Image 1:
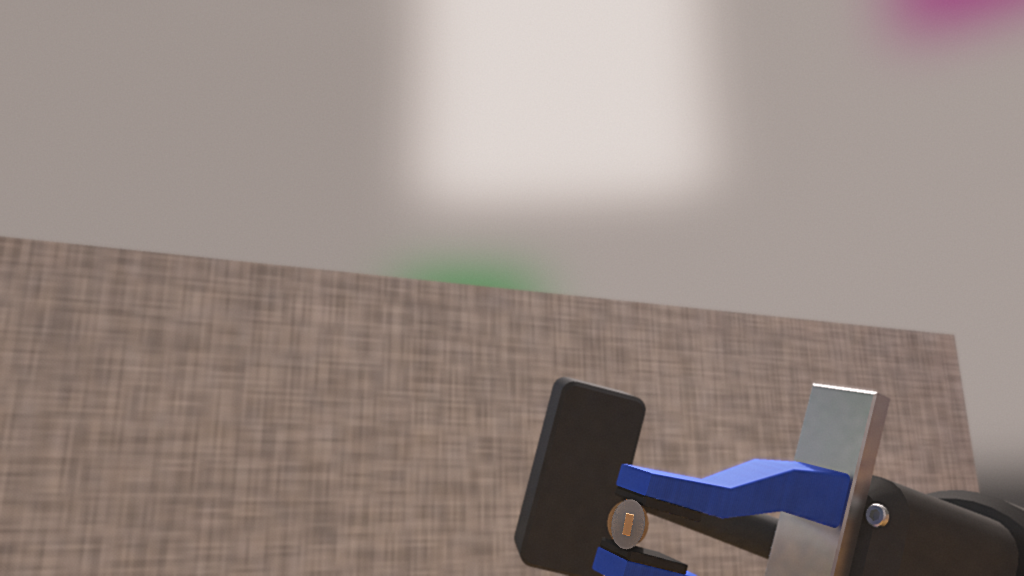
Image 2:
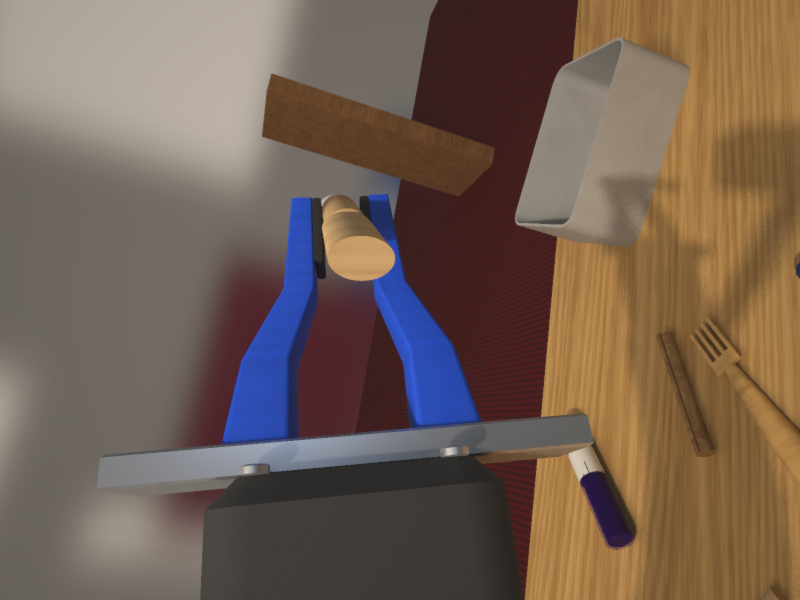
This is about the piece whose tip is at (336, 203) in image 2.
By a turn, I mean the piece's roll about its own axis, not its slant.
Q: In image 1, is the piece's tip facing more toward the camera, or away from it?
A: toward
